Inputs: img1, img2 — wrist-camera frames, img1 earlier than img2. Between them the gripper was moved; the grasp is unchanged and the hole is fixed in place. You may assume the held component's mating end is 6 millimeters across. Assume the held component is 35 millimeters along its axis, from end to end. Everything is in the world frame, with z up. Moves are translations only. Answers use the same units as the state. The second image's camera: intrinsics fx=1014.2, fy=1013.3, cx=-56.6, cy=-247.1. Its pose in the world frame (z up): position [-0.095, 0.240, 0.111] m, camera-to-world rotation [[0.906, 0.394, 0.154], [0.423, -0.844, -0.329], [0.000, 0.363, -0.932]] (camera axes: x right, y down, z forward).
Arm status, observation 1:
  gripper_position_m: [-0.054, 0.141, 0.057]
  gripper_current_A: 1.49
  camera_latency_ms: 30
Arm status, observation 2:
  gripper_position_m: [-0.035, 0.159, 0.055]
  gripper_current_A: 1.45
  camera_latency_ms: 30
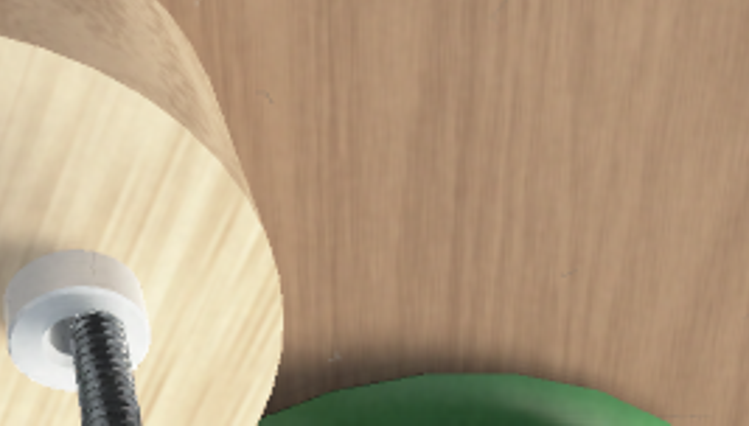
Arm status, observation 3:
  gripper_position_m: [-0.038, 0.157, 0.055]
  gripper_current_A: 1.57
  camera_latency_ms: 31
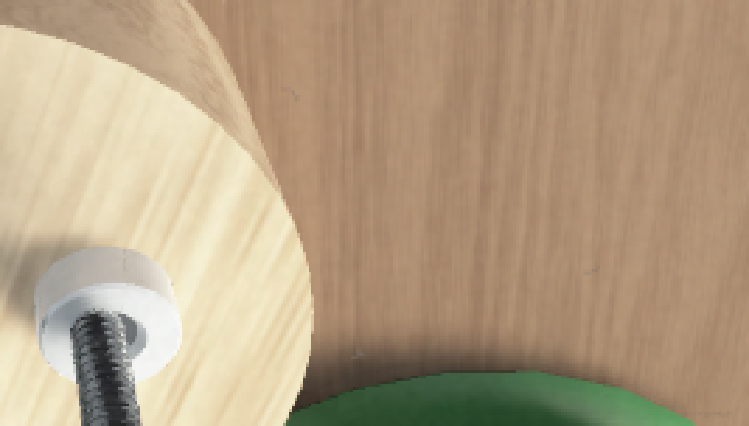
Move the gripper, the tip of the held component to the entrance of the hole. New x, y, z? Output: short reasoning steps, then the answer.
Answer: Now at [-0.038, 0.157, 0.055]
Move by [0.003, -0.001, -0.001]
x: -0.038 + 0.003 = -0.035
y: 0.157 - 0.001 = 0.156
z: 0.055 - 0.001 = 0.054
=> [-0.035, 0.156, 0.054]
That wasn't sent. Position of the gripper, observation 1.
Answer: [-0.054, 0.141, 0.057]
